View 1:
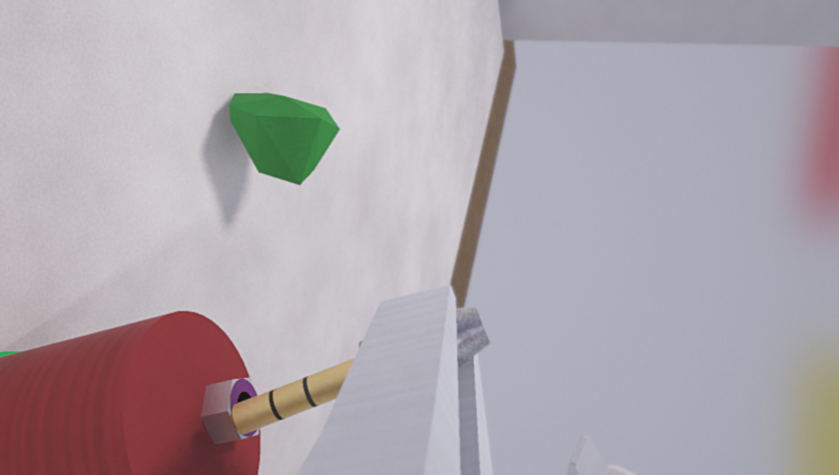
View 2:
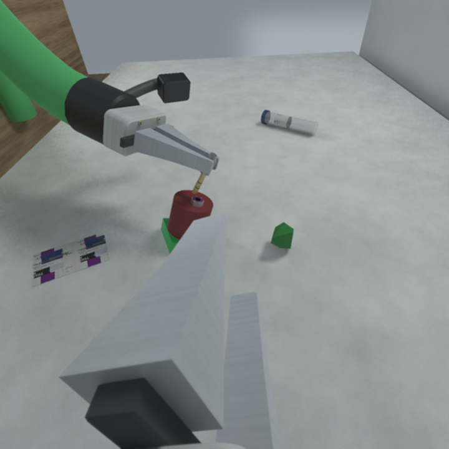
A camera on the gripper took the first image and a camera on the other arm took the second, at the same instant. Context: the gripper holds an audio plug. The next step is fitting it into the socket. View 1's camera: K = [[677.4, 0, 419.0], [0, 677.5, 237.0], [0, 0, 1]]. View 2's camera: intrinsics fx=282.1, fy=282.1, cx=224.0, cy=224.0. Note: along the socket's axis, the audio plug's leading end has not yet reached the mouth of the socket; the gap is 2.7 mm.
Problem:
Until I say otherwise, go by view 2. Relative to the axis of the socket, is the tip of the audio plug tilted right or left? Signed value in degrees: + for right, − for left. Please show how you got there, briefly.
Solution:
Tip at [194, 193]
50 mm back along its center line: [212, 157]
If it were straight, that would be at [204, 153]
The difference has a component of 8.7 px right
At about 0.93 px/mm, that's 8.7 / 0.93 = 9.4 mm
Its back end leans asin(9.4 / 50) = 11° that way, so its tip points left
So: -11

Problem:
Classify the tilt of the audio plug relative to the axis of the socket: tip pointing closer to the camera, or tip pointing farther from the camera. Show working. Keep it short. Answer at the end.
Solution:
If it were straight, the audio plug would be seen about 61° from end-on
It's seen about 59° from end-on
Its back end leans 61 - 59 = 2° closer to the camera, so its tip points farther from the camera
So: farther

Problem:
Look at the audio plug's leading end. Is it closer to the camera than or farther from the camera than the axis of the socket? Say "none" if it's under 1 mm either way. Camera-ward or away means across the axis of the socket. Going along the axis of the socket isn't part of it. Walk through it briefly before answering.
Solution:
View 2: tip at [194, 193], socket at [197, 199]
View 1: tip at [236, 420], socket at [245, 407]
Let g be the gap along the axis, d the offset away from view 2's camera, and s the offset to the right in view 2
s ≈ -6.1 mm
In view 2 it looks 6.0 mm out along the axis: 0.86 g + 0.5 d + 0.01 s = 6.0
In view 1 it looks -2.3 mm out along the axis: 0.87 g - 0.44 d + 0.22 s = -2.3
Solving: g = 2.7 mm, d = 7.5 mm
So: farther

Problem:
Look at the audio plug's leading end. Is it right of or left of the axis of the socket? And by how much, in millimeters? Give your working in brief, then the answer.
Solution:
Tip at [194, 193], socket at [197, 199]
Gap along the axis ≈ 2.7 mm
Pushed straight in, it lands at [193, 195]
Its miss has a component of 5.2 px left
Scale that way ≈ 0.86 px/mm
Offset = 5.2 / 0.86 = 6.0 mm
So: left, 6.0 mm
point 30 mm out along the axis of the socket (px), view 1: [372, 379]
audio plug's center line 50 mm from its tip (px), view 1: [462, 332]
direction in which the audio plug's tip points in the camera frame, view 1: [-0.93, 0.37, 0.08]
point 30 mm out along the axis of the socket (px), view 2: [204, 176]
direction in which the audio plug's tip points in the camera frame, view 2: [-0.45, 0.70, 0.55]
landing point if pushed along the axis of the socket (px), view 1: [224, 423]

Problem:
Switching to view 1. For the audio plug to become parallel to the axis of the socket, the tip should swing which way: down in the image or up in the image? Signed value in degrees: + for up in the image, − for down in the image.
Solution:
+9
